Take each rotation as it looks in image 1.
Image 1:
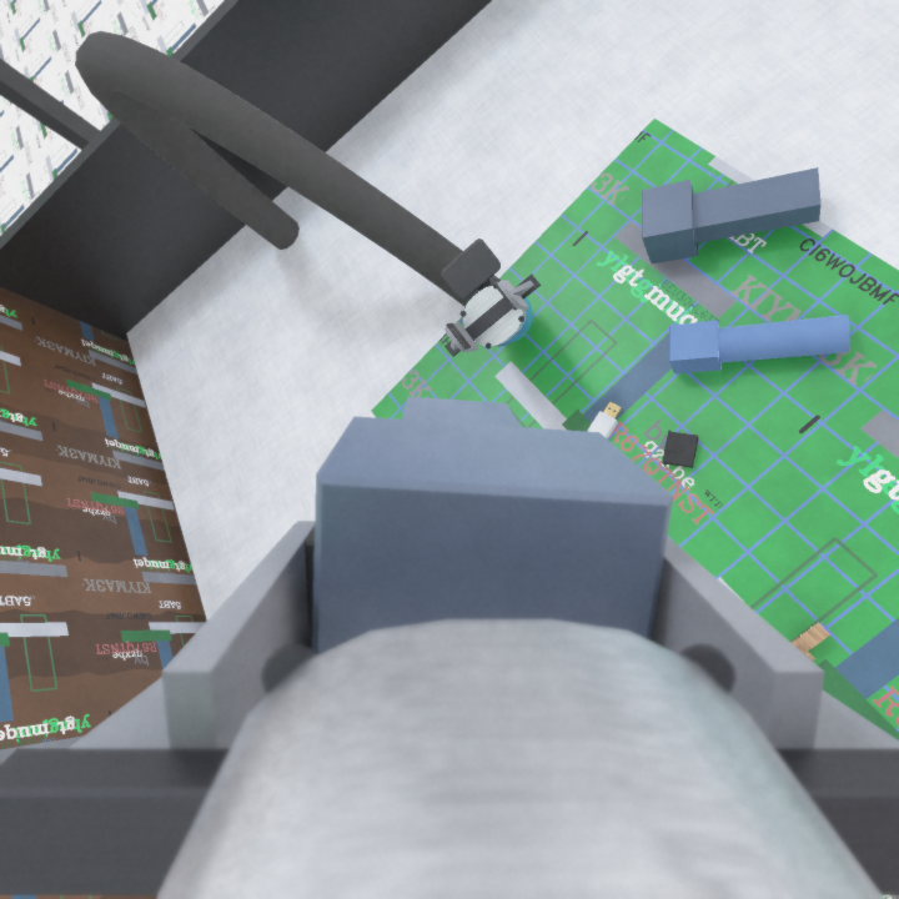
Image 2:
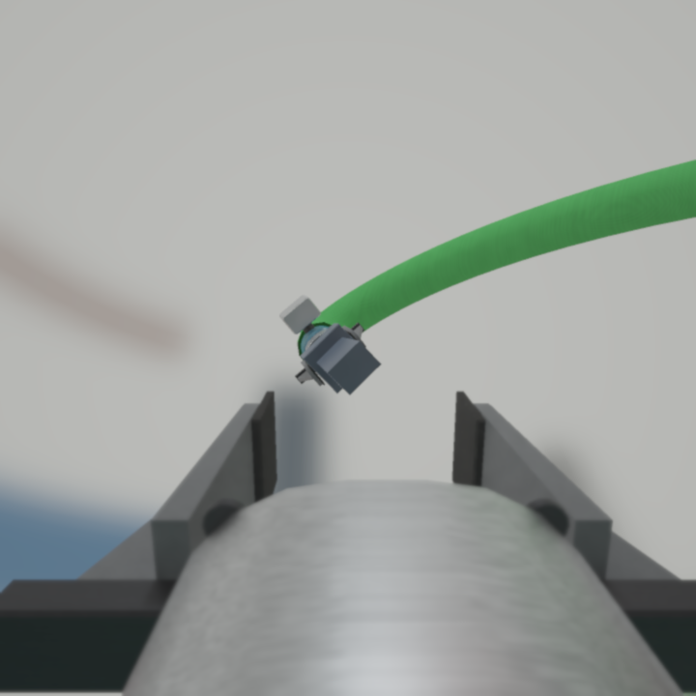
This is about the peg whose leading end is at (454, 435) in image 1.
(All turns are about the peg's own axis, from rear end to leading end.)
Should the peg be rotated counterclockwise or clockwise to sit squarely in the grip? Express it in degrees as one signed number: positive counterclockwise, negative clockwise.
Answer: 4.1
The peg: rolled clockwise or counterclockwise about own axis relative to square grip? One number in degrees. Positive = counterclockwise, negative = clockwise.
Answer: -4.1
